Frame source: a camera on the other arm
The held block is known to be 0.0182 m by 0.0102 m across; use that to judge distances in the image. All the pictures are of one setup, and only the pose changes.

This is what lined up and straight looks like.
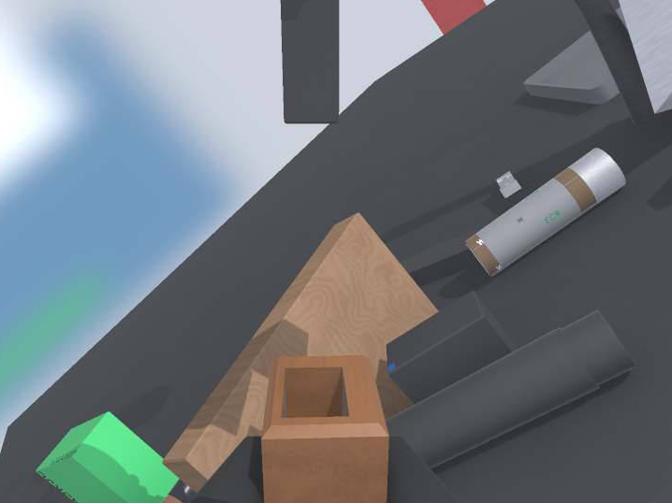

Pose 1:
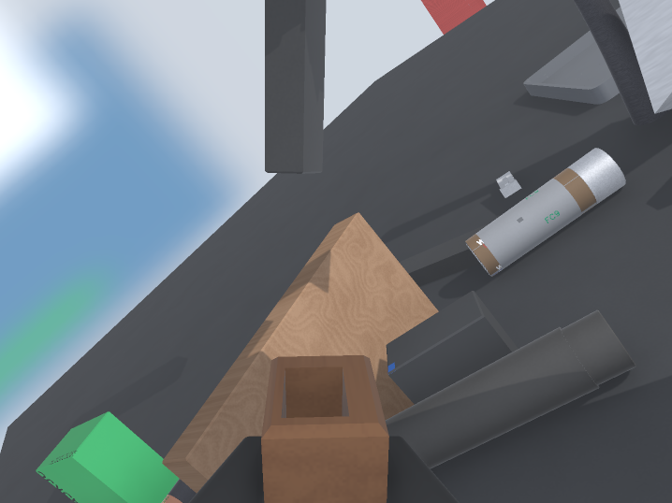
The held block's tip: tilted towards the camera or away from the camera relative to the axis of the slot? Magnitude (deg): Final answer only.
Towards, 6 degrees
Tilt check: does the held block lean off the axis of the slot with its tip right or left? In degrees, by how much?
Left, 2 degrees
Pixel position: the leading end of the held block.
(295,172)
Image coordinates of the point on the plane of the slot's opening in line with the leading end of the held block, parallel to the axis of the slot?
(298,331)
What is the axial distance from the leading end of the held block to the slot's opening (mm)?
46.7 mm

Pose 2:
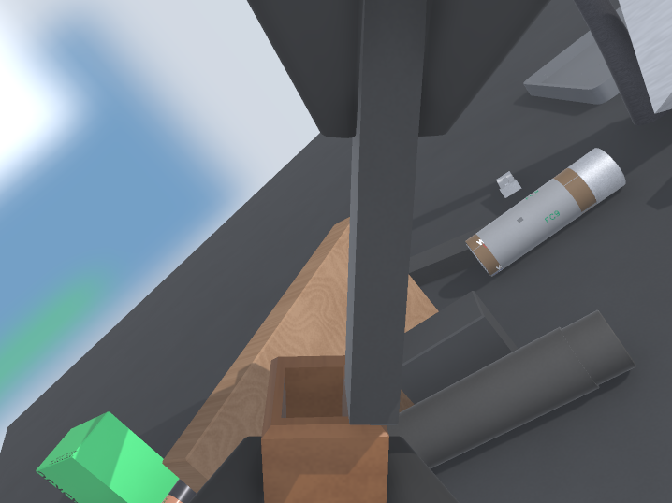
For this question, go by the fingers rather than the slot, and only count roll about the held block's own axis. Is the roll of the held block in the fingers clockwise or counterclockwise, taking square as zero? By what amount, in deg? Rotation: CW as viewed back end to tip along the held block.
0 degrees
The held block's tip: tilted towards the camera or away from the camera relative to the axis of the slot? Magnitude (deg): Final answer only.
0 degrees
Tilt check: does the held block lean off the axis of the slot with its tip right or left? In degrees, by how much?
Left, 1 degree
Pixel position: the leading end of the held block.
(369,403)
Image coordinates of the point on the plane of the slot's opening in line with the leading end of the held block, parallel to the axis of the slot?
(369,405)
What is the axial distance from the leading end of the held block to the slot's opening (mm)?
0.7 mm

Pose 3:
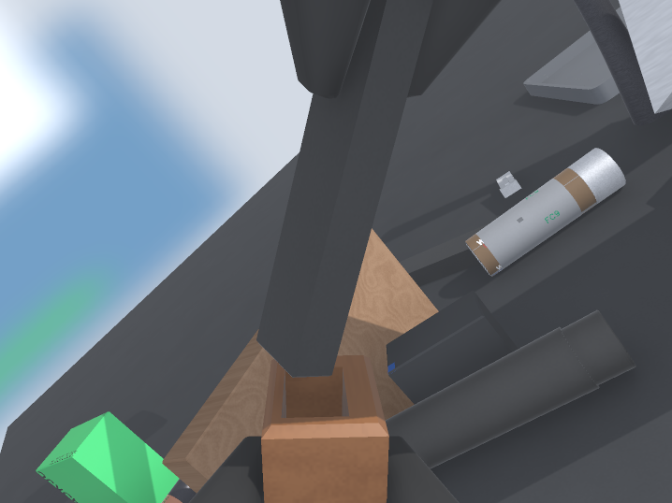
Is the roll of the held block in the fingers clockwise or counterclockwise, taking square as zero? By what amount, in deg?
0 degrees
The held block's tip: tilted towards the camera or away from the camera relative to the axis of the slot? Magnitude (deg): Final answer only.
Towards, 4 degrees
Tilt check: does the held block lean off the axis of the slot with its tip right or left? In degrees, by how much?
Left, 14 degrees
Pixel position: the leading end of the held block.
(292,358)
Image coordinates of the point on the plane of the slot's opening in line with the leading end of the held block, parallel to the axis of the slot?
(293,395)
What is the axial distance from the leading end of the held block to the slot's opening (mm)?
9.4 mm
